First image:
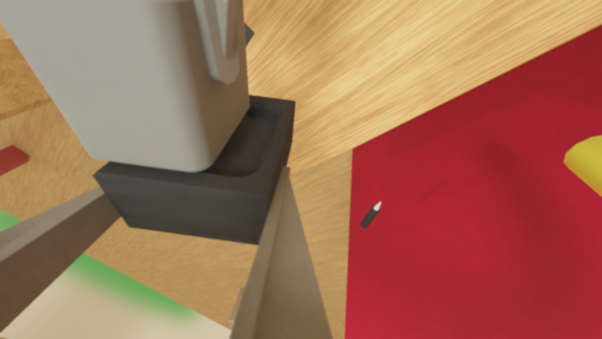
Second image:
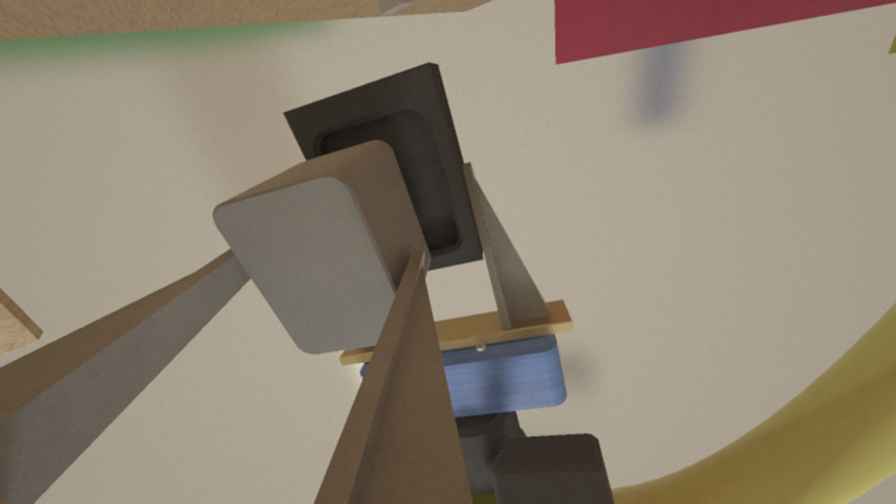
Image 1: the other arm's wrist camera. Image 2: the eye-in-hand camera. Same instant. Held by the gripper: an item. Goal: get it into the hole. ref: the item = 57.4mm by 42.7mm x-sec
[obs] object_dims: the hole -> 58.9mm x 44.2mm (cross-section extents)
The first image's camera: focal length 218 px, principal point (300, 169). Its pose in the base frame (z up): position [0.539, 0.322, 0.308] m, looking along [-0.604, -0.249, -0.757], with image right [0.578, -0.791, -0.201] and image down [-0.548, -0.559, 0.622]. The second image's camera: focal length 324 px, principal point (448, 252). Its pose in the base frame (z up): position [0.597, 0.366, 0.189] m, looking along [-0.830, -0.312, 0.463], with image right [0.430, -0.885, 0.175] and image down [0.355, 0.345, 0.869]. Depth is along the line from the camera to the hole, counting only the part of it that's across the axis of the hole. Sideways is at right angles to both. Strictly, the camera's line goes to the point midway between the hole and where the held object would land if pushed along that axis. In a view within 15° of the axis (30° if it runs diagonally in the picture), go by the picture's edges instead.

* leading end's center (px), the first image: (186, 125)
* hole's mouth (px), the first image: (222, 127)
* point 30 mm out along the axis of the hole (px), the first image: (211, 55)
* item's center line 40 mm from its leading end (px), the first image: (155, 13)
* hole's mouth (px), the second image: (391, 196)
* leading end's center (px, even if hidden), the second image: (366, 218)
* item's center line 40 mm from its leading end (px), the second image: (327, 268)
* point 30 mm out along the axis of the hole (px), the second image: (370, 226)
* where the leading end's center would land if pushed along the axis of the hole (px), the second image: (367, 216)
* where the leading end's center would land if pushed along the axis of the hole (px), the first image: (187, 129)

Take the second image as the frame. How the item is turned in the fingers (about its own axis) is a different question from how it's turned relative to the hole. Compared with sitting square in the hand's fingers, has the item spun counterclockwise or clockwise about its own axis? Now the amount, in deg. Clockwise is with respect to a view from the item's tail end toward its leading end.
counterclockwise, 22.0°

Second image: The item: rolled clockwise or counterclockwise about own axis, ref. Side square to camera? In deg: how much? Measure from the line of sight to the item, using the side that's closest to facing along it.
clockwise, 34.0°

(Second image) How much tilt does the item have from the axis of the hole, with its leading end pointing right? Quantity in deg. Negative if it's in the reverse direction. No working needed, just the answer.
-0.1

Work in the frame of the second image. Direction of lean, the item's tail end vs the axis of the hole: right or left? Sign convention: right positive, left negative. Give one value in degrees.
0.1

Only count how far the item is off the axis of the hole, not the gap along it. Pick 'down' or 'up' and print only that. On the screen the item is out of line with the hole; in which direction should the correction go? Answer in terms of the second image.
up

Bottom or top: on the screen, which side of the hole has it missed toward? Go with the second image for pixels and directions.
bottom

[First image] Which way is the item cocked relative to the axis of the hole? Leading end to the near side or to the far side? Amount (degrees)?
far side, 0.2°

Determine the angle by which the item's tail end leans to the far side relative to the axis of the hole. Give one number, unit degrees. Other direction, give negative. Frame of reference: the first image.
-0.2
